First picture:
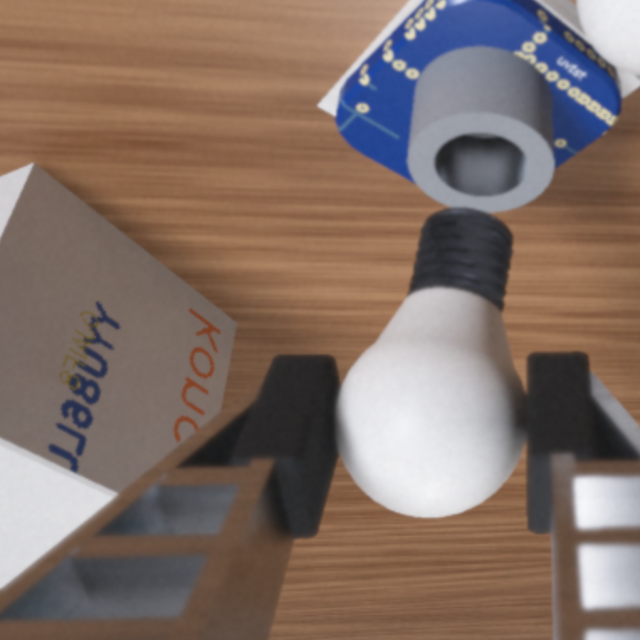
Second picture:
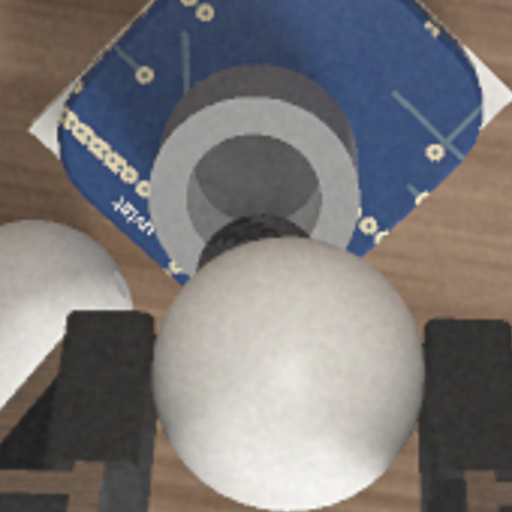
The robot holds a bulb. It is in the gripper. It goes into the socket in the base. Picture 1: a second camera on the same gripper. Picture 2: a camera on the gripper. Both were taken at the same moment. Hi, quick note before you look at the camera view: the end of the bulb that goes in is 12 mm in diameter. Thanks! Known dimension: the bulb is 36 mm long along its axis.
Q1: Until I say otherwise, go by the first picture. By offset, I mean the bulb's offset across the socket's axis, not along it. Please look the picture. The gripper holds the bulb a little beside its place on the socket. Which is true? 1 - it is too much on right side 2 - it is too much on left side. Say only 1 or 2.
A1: 2

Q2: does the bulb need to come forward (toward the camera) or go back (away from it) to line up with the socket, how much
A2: back, 3 mm

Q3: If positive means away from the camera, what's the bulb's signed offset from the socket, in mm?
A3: -3 mm

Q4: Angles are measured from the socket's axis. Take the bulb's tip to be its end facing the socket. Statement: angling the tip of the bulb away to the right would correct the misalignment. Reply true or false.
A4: false

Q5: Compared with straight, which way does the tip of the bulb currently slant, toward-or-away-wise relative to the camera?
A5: Toward the camera

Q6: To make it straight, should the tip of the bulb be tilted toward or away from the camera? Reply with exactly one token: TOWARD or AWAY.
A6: AWAY
